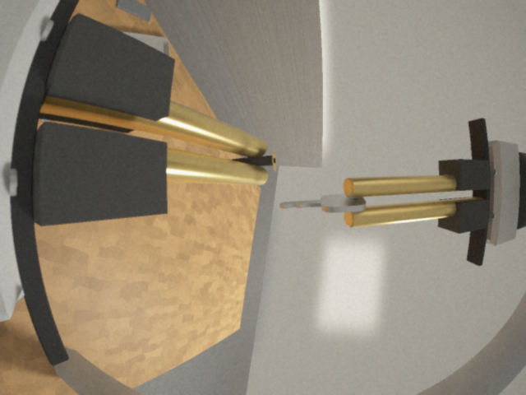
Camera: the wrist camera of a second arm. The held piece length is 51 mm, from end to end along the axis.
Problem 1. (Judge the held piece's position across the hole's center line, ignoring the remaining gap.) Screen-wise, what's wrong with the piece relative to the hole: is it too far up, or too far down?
It's too far down on the screen.
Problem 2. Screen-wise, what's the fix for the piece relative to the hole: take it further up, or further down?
Take it further up on the screen.
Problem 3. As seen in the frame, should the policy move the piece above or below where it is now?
Above
